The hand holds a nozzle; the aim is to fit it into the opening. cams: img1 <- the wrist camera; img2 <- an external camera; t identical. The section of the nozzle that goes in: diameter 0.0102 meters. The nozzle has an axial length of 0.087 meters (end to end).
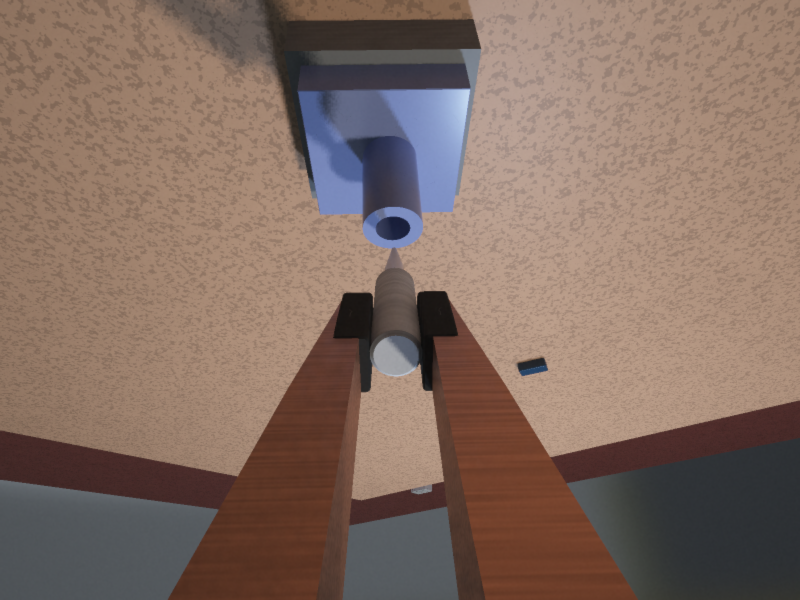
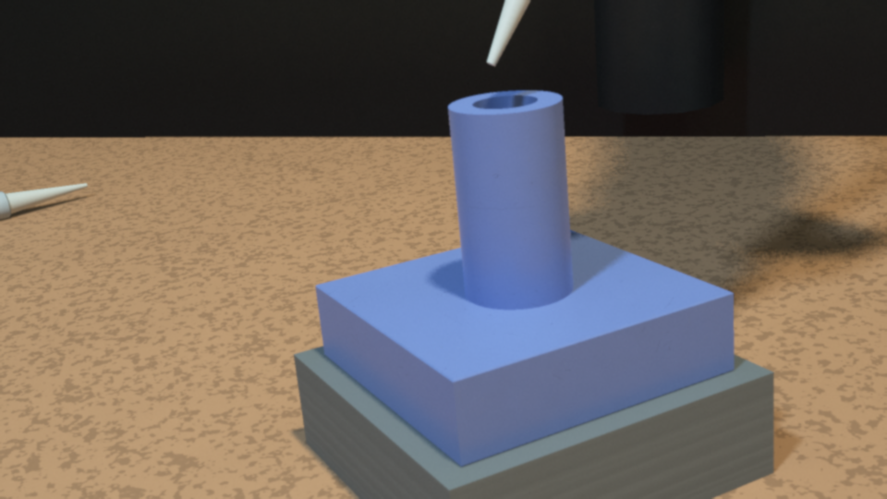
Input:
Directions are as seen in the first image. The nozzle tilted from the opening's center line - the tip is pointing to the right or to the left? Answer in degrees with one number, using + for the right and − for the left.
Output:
1
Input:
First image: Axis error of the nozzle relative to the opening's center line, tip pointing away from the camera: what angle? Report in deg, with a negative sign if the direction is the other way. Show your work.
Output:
If it were straight, the nozzle would be seen about 50° from end-on
It's seen about 17° from end-on
Its tail end leans 50 - 17 = 33° nearer to the camera, so its tip points further from the camera
Final answer: 33
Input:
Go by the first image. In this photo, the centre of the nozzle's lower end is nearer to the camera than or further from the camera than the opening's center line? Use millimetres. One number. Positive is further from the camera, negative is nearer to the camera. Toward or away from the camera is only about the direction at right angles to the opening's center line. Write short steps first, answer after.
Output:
The first image: tip at (394, 249), opening at (392, 228)
The second image: tip at (491, 63), opening at (505, 102)
Let g be the gap along the axis, d the offset away from the first image's camera, and s the offset to the right in the first image
s ≈ 0.1 mm
In the first image it looks 8.5 mm out along the axis: 0.74 g + 0.68 d = 8.5
In the second image it looks 8.4 mm out along the axis: 0.98 g - 0.1 d - 0.16 s = 8.4
Solving: g = 8.9 mm, d = 2.8 mm
Final answer: 2.8
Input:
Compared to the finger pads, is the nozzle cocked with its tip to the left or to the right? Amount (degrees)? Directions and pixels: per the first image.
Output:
0 degrees
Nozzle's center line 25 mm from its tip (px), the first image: (394, 270)
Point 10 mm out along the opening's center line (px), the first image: (393, 247)
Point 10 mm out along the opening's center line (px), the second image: (501, 56)
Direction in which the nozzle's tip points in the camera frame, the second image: [-0.38, 0.92, 0.01]
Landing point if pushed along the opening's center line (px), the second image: (494, 104)
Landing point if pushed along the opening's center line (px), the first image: (393, 233)
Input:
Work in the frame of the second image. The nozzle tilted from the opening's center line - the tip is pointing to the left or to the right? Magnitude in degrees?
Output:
27 degrees left
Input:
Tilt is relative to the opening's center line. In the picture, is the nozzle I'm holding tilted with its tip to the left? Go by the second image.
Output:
Yes
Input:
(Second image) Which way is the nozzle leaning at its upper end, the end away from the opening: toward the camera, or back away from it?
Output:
Back away from it
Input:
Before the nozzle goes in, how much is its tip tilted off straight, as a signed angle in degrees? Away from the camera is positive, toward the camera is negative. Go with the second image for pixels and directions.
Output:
-19°
